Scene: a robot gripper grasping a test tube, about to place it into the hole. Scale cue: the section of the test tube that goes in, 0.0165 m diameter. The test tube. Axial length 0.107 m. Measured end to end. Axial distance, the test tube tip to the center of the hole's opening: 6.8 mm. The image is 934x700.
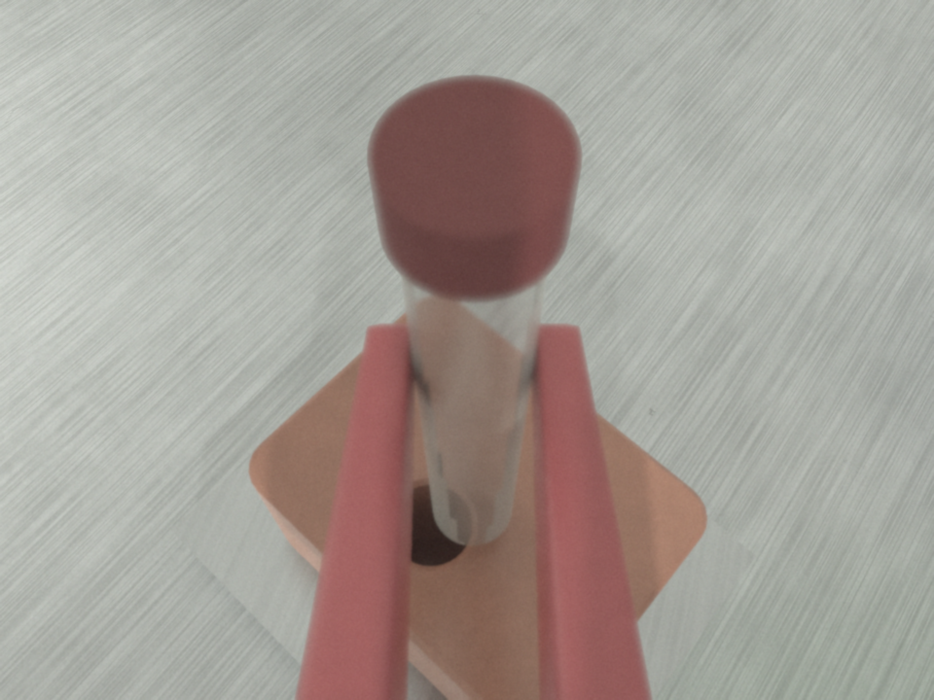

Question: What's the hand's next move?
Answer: Tilt the test tube's back end 3° right, pivoting on its lower end. Move the test tube 8.4 mm left and 2.5 mm towards the camera. Then push it straight in.
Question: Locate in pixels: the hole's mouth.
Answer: (431, 523)
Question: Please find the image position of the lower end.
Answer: (472, 507)
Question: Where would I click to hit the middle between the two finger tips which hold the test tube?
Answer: (473, 336)
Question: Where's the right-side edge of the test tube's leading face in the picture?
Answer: (507, 511)
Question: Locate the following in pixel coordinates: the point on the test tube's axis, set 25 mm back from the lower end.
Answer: (472, 465)
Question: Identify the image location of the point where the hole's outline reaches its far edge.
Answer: (436, 483)
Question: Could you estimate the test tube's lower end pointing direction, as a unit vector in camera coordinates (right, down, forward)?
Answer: [0.00, 0.48, 0.88]
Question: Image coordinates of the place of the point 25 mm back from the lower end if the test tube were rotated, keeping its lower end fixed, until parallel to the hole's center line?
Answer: (480, 470)
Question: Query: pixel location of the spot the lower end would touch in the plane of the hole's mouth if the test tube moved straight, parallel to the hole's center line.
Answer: (470, 516)
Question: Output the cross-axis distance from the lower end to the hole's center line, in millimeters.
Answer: 8.8
